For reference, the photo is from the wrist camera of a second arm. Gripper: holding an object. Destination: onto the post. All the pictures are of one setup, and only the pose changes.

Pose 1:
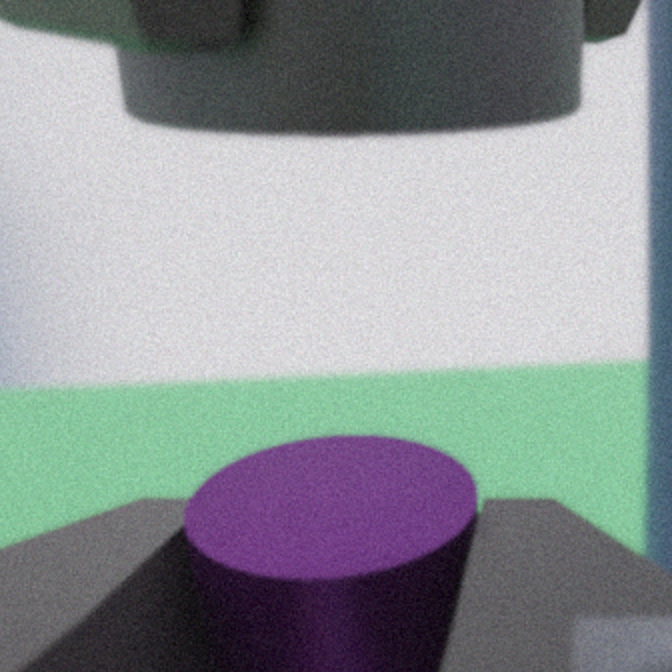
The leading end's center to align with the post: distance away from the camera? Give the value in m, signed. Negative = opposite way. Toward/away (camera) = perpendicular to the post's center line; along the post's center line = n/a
-0.0048
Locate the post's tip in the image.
(333, 498)
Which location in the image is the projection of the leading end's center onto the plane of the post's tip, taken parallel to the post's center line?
(390, 465)

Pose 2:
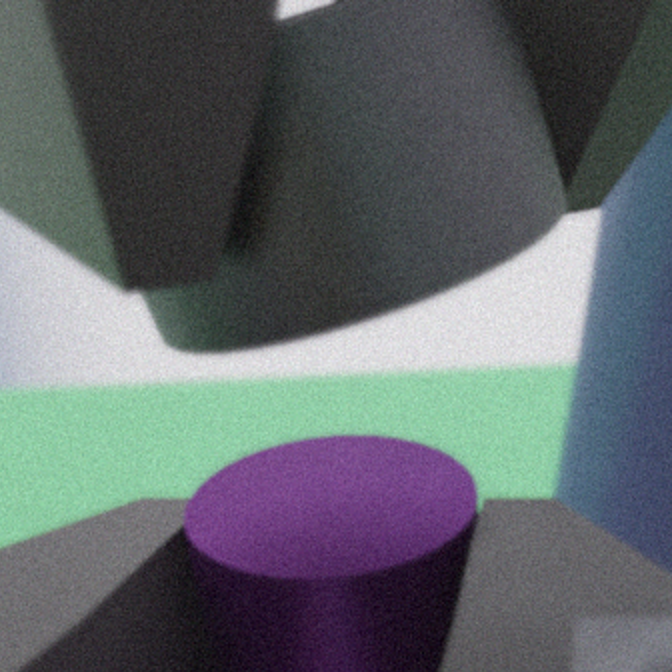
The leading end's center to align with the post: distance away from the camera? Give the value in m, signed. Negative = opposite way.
-0.0036
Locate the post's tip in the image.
(333, 498)
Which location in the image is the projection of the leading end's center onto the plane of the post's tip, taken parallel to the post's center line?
(383, 472)

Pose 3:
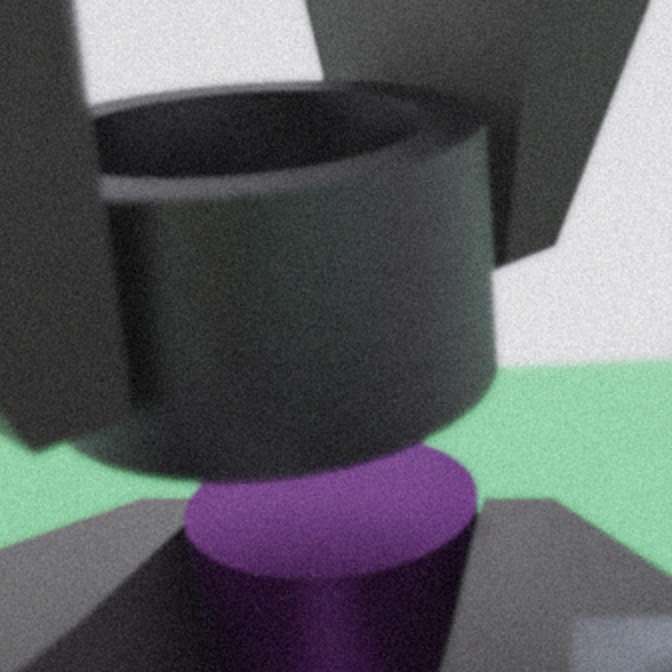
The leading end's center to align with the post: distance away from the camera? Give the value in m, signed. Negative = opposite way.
0.0020
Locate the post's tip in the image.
(333, 498)
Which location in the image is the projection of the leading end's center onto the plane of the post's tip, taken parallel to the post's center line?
(300, 514)

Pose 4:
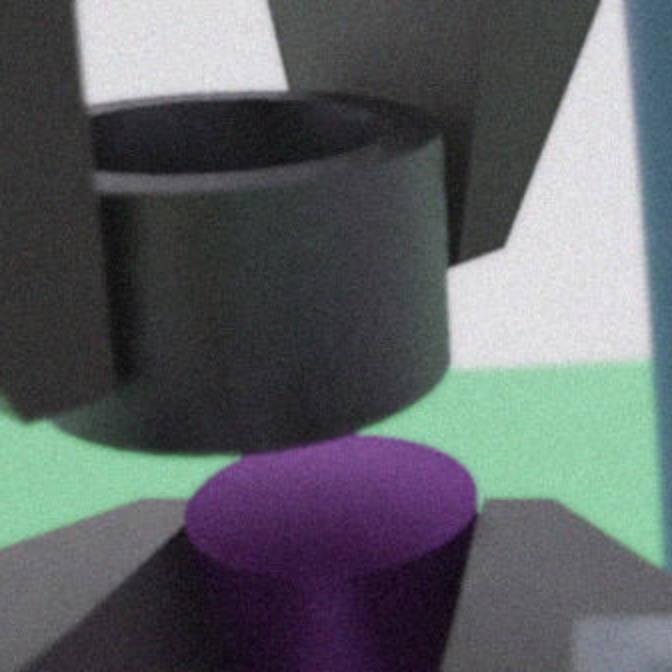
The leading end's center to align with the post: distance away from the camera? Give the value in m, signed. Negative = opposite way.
-0.0047
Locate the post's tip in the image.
(333, 498)
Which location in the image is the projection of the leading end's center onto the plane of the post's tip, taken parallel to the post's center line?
(266, 478)

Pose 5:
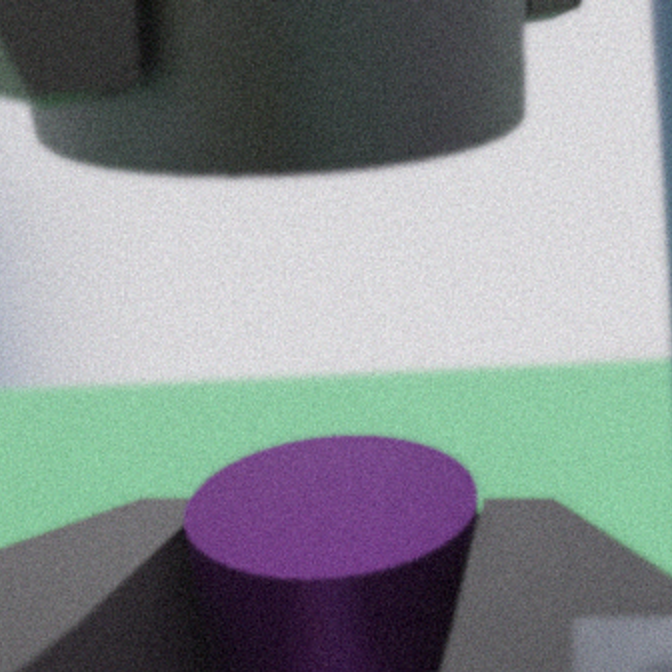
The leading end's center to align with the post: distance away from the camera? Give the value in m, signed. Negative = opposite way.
0.0000
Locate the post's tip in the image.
(333, 498)
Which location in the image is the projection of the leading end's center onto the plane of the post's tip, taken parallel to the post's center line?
(333, 498)
